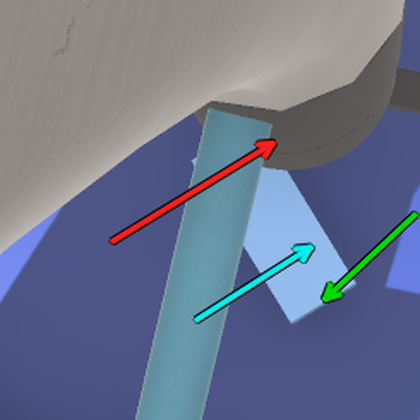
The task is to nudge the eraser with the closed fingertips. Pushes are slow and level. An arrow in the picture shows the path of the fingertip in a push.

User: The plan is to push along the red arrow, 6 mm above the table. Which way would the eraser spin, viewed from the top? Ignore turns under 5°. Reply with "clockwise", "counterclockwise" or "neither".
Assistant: clockwise
